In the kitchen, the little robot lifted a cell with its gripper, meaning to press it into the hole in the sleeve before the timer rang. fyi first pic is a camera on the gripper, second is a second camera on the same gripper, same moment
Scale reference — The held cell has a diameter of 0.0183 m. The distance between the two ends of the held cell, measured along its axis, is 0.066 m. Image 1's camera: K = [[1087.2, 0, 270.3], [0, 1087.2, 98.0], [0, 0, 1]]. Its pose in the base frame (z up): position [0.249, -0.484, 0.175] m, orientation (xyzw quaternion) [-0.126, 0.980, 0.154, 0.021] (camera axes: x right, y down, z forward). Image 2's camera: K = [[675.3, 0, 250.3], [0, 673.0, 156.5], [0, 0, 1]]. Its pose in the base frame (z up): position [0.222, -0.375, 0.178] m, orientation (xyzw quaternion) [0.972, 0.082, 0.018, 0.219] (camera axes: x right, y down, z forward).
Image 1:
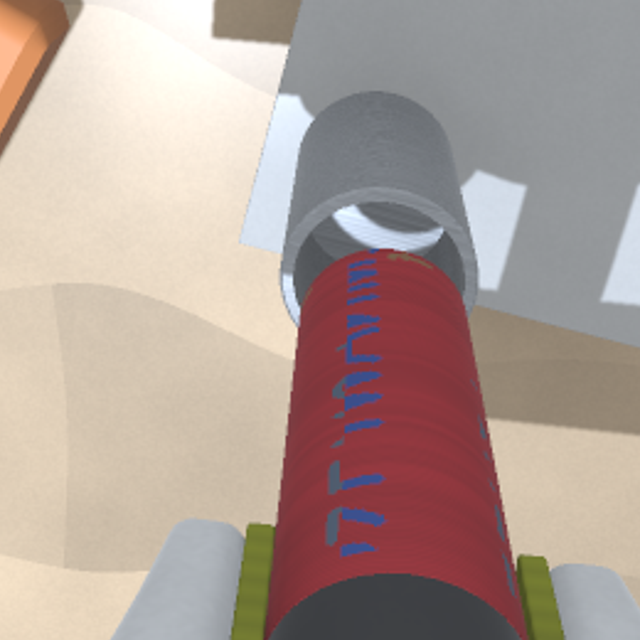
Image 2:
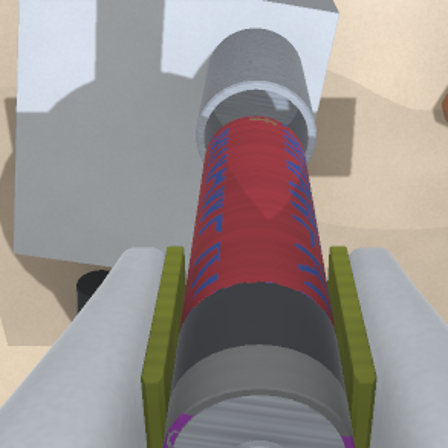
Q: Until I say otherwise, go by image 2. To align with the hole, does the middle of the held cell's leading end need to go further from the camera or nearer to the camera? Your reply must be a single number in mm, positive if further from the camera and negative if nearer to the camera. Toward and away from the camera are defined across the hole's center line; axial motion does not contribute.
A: -0.1
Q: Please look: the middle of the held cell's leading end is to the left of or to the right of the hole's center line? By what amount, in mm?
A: 0.3 mm left
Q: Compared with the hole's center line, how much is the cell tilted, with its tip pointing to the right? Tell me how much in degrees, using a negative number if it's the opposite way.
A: 0.0
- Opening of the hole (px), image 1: (378, 281)
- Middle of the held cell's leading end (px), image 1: (382, 323)
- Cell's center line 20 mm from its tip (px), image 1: (386, 429)
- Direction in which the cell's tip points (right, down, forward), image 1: [0.08, -0.30, 0.95]
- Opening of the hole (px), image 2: (256, 138)
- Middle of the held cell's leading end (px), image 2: (255, 162)
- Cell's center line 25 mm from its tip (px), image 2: (255, 235)
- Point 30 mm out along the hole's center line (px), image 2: (257, 217)
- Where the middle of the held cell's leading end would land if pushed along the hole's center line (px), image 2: (254, 139)
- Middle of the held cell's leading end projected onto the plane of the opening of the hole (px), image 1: (381, 280)
